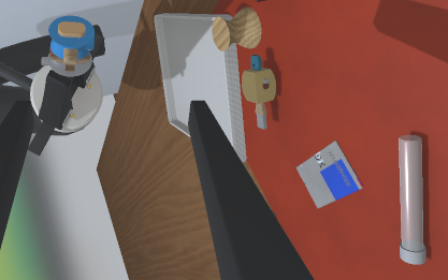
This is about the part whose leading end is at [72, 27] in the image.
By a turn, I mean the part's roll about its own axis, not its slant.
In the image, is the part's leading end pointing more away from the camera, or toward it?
Toward

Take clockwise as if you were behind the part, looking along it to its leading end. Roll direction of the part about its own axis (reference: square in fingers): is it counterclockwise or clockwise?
Clockwise

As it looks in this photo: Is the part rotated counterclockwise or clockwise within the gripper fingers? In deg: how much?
26 degrees counterclockwise

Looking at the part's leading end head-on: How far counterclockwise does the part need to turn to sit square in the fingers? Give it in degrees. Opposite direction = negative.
-26
